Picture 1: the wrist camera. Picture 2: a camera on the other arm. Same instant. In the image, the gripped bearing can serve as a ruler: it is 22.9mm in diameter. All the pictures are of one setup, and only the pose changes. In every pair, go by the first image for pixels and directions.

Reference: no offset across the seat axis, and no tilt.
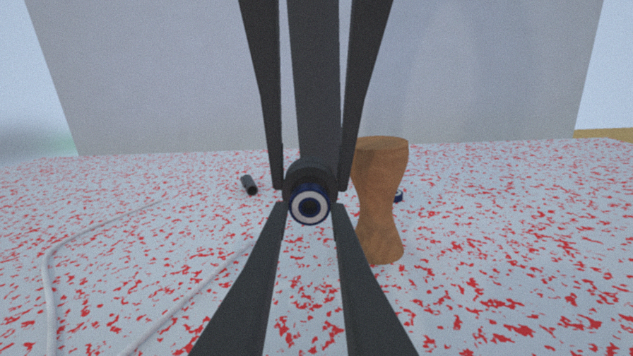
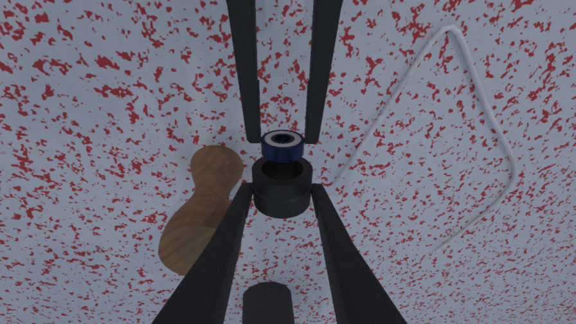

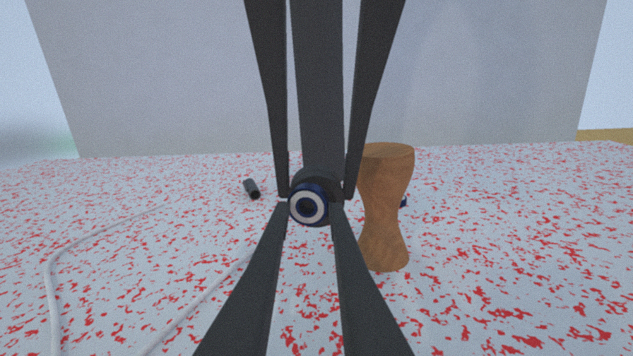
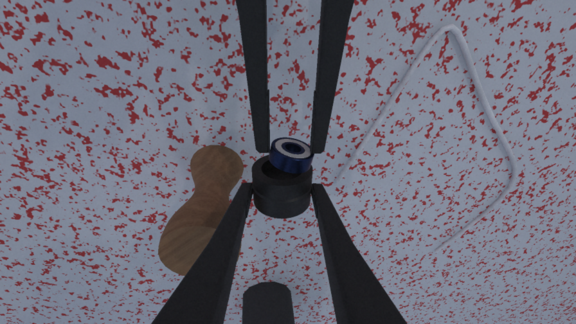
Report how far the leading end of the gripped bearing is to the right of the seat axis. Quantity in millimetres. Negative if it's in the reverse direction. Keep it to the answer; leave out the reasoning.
-4
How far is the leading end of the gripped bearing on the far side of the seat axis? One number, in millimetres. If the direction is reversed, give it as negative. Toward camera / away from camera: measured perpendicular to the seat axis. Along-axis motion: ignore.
-4
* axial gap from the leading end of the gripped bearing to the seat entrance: 7 mm

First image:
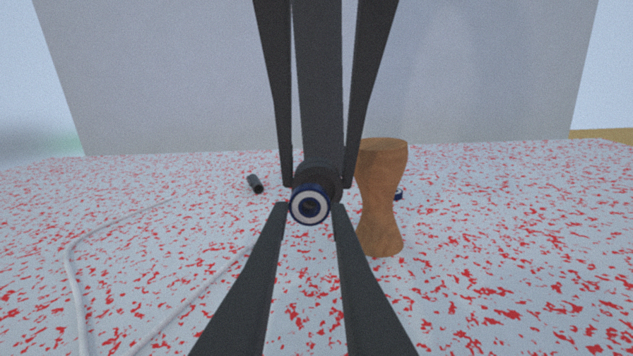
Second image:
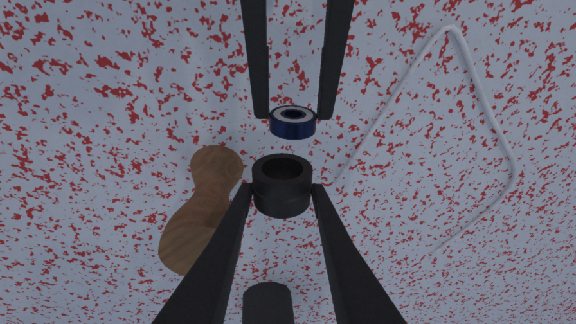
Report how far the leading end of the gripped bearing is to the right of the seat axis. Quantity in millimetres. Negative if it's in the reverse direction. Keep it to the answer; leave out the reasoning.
-5
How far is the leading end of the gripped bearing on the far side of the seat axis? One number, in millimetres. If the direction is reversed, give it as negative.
-5
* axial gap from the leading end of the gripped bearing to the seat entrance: 26 mm

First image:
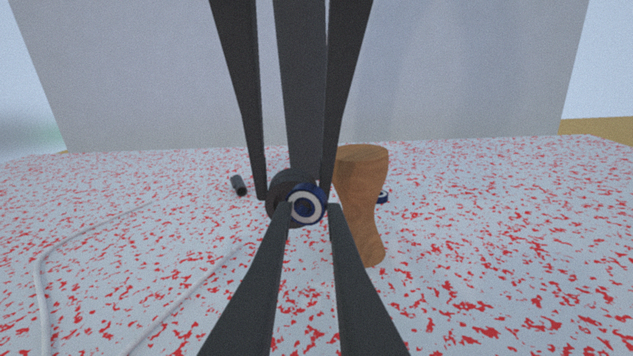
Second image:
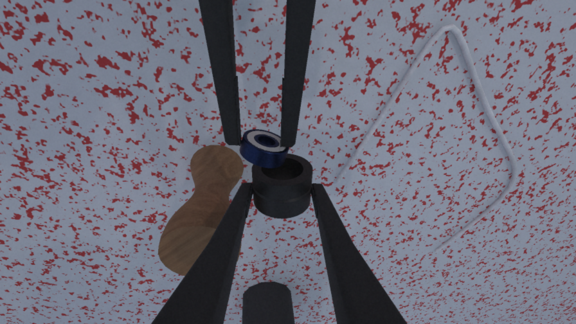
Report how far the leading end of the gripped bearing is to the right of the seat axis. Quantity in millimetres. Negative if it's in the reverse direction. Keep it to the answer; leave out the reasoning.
10
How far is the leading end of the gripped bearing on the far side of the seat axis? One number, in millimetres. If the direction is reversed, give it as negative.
-12
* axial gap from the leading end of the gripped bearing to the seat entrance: 15 mm
